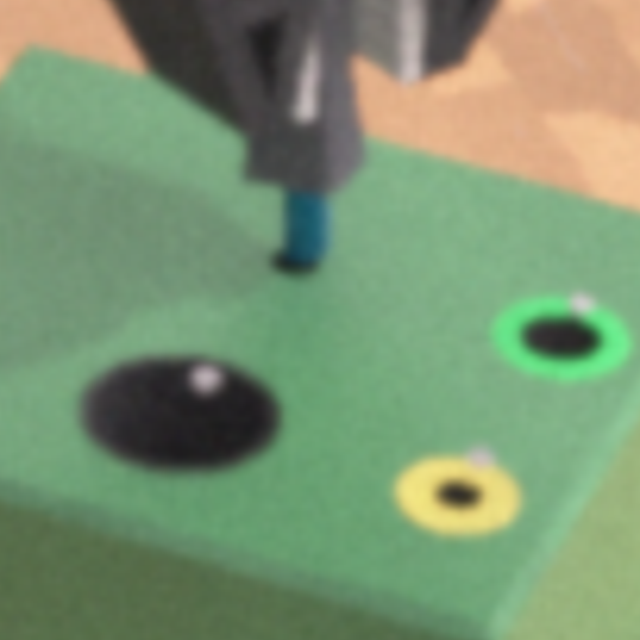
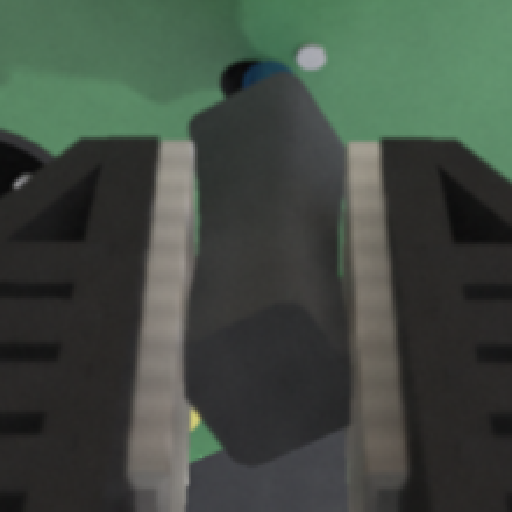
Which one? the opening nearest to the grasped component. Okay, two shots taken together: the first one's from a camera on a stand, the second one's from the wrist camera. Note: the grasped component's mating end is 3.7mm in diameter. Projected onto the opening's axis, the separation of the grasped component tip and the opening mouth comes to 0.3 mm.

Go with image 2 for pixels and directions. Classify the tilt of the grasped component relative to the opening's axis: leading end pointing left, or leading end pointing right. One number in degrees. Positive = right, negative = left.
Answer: 0
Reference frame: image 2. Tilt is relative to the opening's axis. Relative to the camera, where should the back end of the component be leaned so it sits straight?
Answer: Away from the camera
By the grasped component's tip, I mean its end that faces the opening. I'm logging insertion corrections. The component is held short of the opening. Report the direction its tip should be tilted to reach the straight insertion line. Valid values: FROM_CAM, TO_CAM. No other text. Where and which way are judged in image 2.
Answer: TO_CAM
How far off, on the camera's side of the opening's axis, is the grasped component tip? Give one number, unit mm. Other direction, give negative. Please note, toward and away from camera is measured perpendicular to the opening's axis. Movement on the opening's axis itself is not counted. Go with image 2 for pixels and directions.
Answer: 0.3
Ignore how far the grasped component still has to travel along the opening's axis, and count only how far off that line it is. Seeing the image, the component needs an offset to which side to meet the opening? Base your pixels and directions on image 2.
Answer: The left
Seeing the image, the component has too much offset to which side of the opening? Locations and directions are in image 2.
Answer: The right
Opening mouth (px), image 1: x=294, y=263
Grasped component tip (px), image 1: x=306, y=252
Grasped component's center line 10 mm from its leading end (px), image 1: x=304, y=144
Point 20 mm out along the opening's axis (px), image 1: x=309, y=57
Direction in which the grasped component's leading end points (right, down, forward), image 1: [0.01, 0.95, 0.32]
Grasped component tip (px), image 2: x=270, y=83
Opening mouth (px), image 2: x=249, y=83
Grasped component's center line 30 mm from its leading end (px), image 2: x=268, y=370
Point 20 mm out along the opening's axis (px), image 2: x=243, y=290
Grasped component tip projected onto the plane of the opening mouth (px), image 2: x=270, y=80
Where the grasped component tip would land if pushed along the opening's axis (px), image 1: x=305, y=256
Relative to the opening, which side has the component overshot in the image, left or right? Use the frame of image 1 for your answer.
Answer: Right
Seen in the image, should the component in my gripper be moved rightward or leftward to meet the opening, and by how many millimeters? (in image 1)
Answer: Leftward, 0.9 mm
